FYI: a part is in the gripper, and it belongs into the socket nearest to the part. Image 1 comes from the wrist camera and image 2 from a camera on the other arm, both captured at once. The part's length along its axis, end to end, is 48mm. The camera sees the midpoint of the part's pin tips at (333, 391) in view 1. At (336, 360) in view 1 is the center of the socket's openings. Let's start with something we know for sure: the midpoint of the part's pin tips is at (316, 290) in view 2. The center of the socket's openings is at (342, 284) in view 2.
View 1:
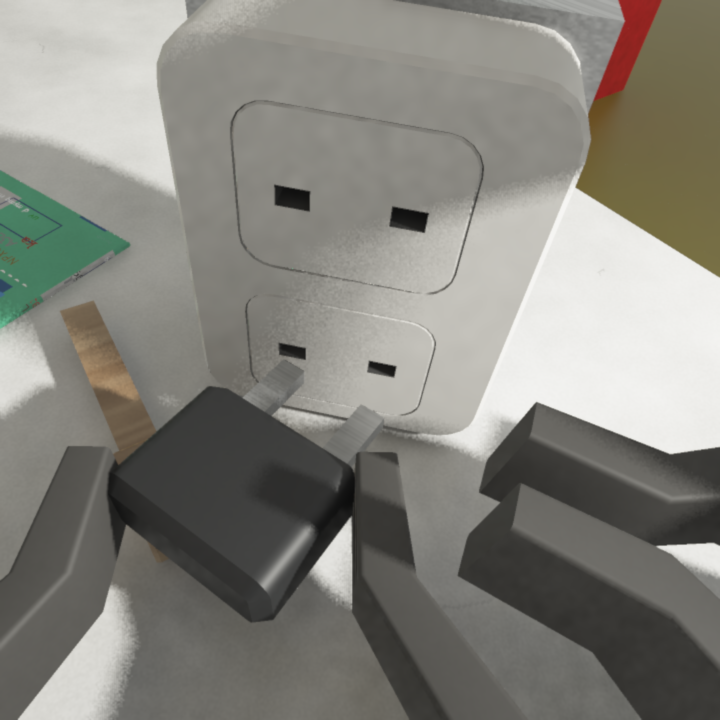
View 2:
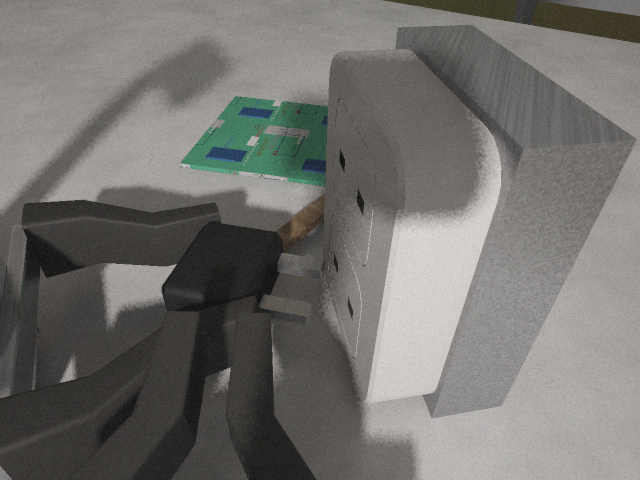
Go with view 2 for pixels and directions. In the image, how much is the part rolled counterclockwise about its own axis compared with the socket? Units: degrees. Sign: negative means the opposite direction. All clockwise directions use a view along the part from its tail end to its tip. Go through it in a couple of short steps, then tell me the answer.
Across its tip, its midline runs from (307, 321) to (325, 264)
Matched to the socket, that would run from (307, 321) to (325, 263)
So it's rolled about 2° counterclockwise
Answer: 2

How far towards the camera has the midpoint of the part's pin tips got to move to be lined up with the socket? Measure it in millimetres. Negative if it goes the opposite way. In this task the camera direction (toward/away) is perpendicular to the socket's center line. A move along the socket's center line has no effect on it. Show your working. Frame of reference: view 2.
View 2: tip at (316, 290), socket at (342, 284)
View 1: tip at (333, 391), socket at (336, 360)
Let g be the gap along the axis, d the offset away from view 2's camera, and s the offset downward in view 2
s ≈ 0.9 mm
In view 2 it looks 9.1 mm out along the axis: 0.98 g + 0.2 d = 9.1
In view 1 it looks 1.1 mm across the axis (right is positive): -0.59 d + 0.81 s = 1.1
Solving: g = 9.4 mm, d = -0.6 mm
Answer: -0.6

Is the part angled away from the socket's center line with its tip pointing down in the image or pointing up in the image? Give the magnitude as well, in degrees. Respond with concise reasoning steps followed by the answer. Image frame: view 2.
Tip at (316, 290)
30 mm back along its center line: (234, 276)
If it were straight, that would be at (228, 301)
The difference has a component of 25.4 px up in the image
At about 2.92 px/mm, that's 25.4 / 2.92 = 8.7 mm
Its tail end leans asin(8.7 / 30) = 17° that way, so its tip points down in the image
Answer: down, 17°

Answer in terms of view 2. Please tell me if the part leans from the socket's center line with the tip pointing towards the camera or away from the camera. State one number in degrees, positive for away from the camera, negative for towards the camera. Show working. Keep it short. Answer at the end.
If it were straight, the part would be seen about 82° from end-on
It's seen about 98° from end-on
Its tail end leans 98 - 82 = 16° away from the camera, so its tip points towards the camera
Answer: -16

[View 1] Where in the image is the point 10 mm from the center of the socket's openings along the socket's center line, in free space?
(327, 392)

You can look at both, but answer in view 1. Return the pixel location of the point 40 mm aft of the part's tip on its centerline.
(210, 523)

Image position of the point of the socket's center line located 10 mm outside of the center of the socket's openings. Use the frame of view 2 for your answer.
(314, 288)

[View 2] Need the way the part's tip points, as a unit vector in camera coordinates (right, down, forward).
[0.98, 0.16, -0.15]

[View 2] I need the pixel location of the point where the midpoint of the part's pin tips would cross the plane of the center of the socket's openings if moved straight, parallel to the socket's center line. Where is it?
(343, 287)

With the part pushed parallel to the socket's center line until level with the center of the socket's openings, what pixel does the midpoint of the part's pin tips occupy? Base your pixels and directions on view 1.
(341, 361)
